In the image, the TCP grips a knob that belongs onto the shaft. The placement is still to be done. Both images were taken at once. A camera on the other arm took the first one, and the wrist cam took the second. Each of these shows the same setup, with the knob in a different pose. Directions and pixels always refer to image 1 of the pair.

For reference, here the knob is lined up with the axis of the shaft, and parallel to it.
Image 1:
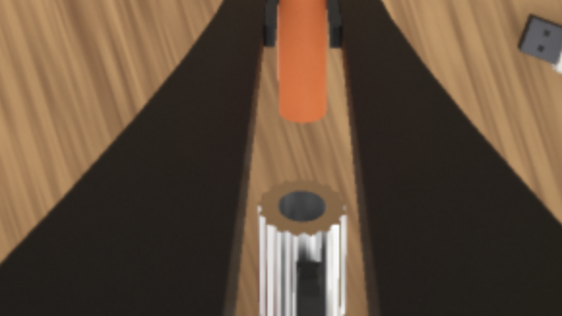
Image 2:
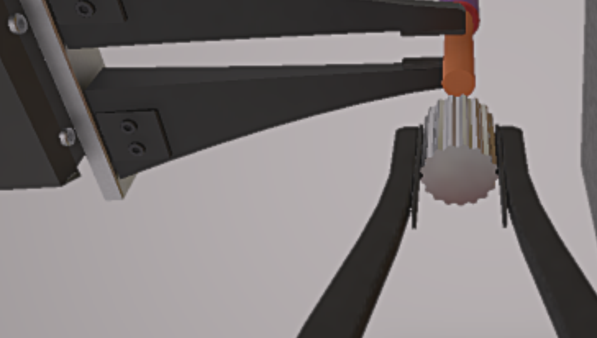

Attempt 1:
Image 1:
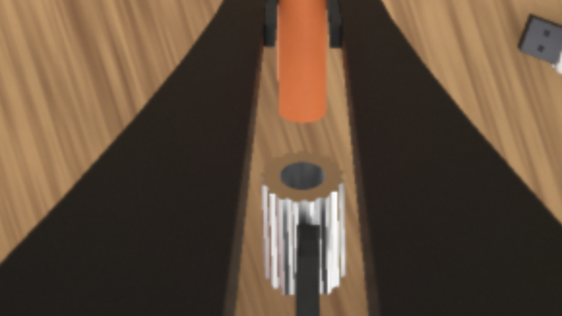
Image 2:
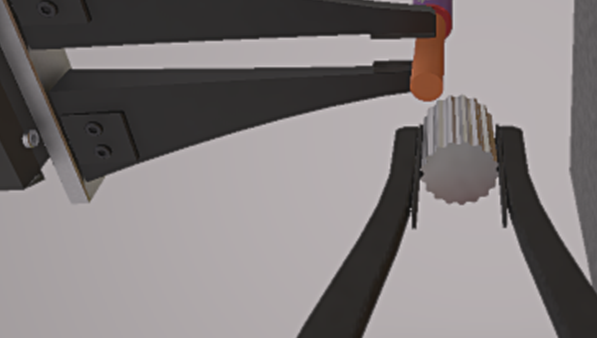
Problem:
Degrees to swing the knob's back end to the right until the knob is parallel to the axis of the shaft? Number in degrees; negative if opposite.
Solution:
-2
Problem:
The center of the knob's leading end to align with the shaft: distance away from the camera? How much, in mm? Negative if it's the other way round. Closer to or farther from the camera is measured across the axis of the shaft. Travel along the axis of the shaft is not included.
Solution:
-8.2
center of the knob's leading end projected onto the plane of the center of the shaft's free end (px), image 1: x=302, y=89
